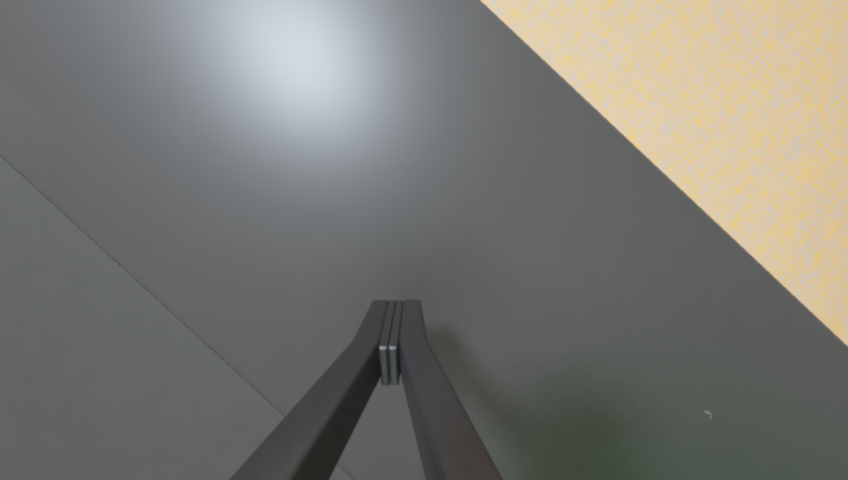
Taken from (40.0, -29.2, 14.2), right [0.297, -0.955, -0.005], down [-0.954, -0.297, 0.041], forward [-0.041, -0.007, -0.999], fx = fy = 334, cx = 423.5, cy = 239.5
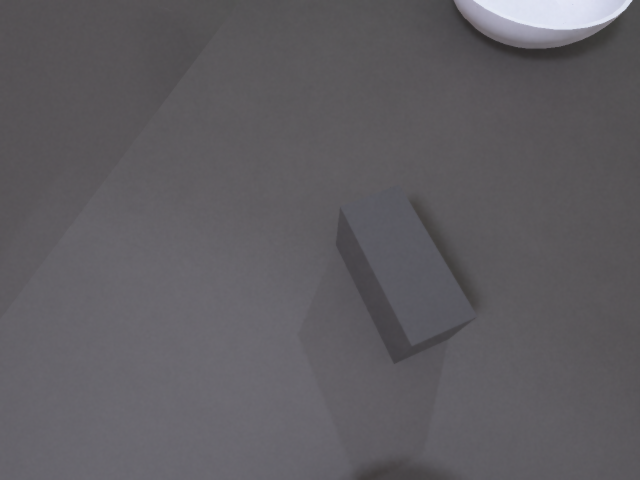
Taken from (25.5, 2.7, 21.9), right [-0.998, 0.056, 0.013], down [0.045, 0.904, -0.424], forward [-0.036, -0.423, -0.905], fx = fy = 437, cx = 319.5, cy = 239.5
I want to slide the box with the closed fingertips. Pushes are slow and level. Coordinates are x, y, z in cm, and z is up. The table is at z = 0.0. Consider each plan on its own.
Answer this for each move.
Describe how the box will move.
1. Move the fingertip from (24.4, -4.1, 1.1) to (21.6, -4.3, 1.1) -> It slides along with almost no turn.
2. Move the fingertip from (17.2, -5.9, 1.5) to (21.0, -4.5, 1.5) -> It slides along with almost no turn.
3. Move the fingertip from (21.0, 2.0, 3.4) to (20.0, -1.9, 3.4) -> It slides, and turns counterclockwise by about 10° (seen from above).
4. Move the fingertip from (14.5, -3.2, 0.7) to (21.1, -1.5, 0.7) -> It slides, and turns clockwise by about 35° (seen from above).
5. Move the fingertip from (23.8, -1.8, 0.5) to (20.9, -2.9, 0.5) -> It slides, and turns counterclockwise by about 20° (seen from above).
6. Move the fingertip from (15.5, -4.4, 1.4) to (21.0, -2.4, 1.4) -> It slides, and turns clockwise by about 35° (seen from above).
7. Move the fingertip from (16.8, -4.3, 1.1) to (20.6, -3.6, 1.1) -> It slides, and turns clockwise by about 15° (seen from above).
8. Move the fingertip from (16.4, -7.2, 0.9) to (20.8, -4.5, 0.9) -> It slides along with almost no turn.
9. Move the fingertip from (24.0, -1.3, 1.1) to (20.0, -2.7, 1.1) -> It slides, and turns counterclockwise by about 45° (seen from above).
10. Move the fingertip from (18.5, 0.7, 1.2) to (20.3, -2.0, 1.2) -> It slides along with almost no turn.
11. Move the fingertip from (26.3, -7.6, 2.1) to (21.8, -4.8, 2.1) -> It slides, and turns clockwise by about 15° (seen from above).
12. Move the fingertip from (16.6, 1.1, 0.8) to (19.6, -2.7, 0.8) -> It slides along with almost no turn.
